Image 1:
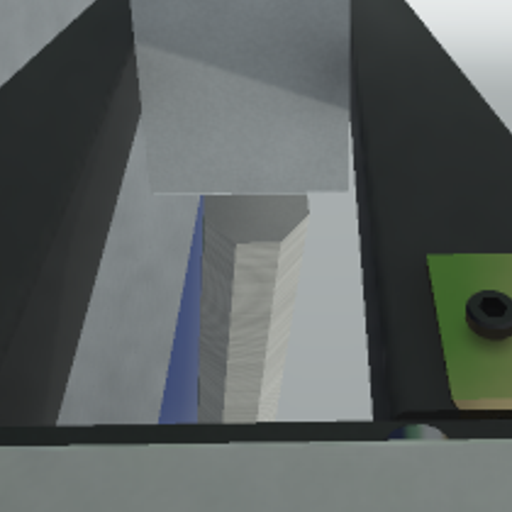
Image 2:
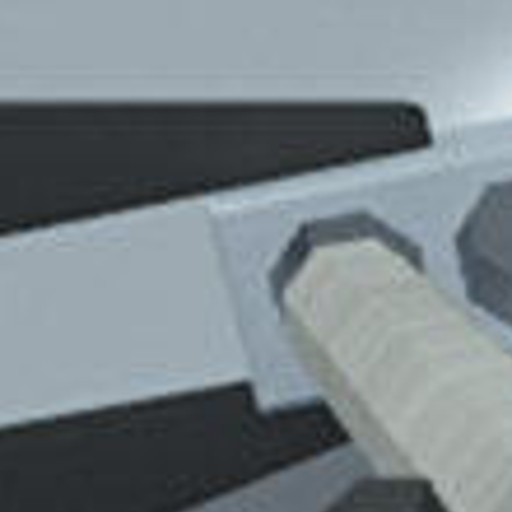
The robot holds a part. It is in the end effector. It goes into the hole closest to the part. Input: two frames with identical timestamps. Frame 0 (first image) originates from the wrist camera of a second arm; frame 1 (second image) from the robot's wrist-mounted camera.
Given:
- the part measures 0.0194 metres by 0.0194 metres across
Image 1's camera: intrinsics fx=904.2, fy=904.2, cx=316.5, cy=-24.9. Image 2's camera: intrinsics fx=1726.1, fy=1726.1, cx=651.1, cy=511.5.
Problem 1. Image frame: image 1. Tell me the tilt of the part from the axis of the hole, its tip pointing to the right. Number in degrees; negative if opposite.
5

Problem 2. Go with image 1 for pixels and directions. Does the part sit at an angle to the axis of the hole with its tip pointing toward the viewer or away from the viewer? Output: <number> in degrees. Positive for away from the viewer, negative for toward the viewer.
-17

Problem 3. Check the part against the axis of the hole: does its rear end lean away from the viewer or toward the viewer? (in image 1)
away

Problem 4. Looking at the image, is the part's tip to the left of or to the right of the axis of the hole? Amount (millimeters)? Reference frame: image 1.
right, 0.2 mm

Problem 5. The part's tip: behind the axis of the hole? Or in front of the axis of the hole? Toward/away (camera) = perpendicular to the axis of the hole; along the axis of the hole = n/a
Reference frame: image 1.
behind

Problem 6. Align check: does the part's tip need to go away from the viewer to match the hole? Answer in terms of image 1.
no
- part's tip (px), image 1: [256, 197]
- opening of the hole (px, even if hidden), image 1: [252, 135]
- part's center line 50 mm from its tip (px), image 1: [243, 327]
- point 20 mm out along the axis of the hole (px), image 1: [256, 224]
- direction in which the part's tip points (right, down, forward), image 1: [0.10, -0.75, -0.66]
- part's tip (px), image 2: [356, 311]
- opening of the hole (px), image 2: [352, 293]
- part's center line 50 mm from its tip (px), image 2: [450, 414]
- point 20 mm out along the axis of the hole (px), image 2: [337, 321]
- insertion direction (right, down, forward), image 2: [-0.07, -0.31, 0.95]
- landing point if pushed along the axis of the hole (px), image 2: [366, 290]
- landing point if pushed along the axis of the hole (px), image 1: [253, 128]

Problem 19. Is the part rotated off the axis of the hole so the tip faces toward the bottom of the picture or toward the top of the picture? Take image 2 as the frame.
up
